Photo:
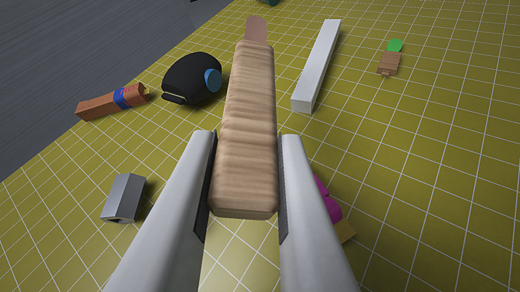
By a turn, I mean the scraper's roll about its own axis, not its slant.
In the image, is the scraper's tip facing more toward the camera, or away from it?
Away

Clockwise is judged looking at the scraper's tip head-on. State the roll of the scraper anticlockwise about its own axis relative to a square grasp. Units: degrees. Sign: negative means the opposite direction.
7.4
